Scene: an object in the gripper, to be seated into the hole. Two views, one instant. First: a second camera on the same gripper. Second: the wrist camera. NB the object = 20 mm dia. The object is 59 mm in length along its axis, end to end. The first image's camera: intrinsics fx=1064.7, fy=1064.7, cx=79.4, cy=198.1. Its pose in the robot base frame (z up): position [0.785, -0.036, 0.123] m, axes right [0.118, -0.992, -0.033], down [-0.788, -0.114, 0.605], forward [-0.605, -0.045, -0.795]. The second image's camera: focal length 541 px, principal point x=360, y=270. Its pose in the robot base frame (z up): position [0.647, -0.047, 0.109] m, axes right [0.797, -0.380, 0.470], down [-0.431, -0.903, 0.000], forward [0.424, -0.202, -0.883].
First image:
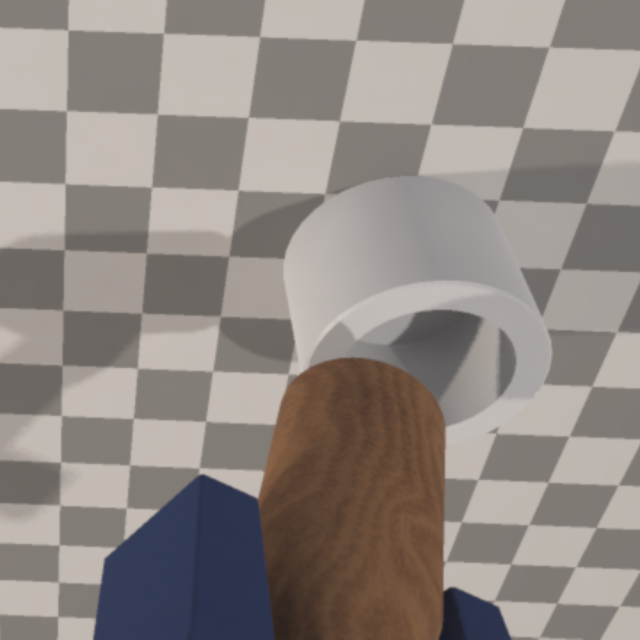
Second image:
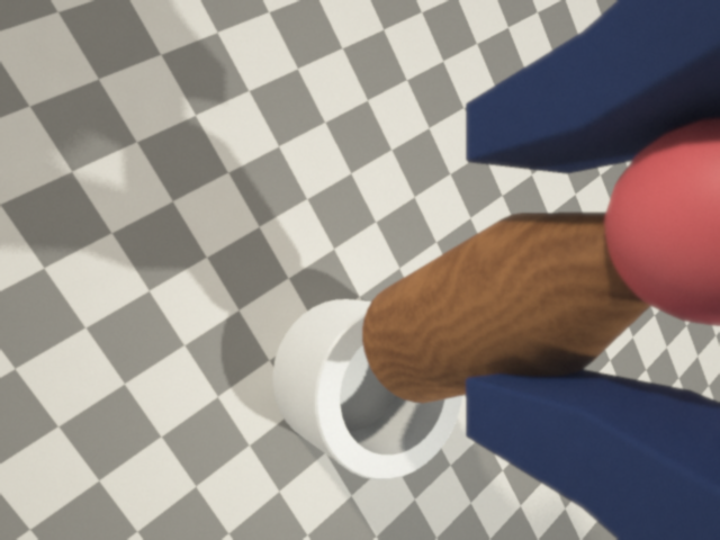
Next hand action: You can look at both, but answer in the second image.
Tilt the object's tail end 17 deg down in the image and 6 deg farther from the camera, pivoting on its leading end. Shift the object 9.3 mm down in the image and 6.8 mm farther from the camera. Then guide it straight in.
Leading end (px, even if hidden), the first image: x=360, y=422
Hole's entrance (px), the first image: x=426, y=373
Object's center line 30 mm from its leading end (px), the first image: x=337, y=607
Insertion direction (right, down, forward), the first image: [0.03, -0.61, 0.80]
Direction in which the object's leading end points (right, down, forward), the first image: [0.30, -0.44, 0.85]
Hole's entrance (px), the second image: x=395, y=392
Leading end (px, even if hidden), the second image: x=414, y=341
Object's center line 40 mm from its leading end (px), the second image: x=620, y=261
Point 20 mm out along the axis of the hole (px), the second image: x=464, y=418
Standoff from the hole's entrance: 11.5 mm
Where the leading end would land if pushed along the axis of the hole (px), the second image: x=379, y=334
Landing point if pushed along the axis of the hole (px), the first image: x=345, y=355

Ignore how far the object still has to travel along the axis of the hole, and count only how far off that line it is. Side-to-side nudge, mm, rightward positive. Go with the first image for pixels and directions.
9.5 mm

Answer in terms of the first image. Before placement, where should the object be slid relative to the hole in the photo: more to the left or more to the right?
It should be slid more to the right.
